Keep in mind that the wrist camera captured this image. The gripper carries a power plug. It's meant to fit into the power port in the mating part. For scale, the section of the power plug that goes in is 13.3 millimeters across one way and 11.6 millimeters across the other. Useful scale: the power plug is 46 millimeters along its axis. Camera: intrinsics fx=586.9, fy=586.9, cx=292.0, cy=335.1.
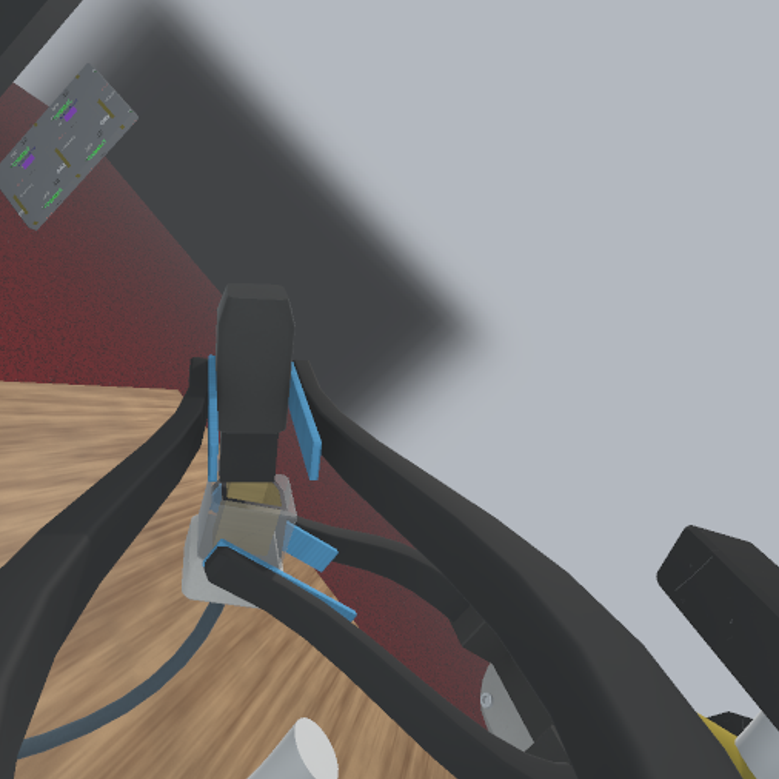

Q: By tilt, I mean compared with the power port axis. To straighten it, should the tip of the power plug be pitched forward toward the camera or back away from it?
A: The tip should be pitched forward toward the camera.
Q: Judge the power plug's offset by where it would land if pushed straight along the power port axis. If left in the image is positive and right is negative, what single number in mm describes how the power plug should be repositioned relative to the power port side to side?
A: -3.2 mm
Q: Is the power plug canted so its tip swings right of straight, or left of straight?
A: Right
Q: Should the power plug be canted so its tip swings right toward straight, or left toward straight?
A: Left
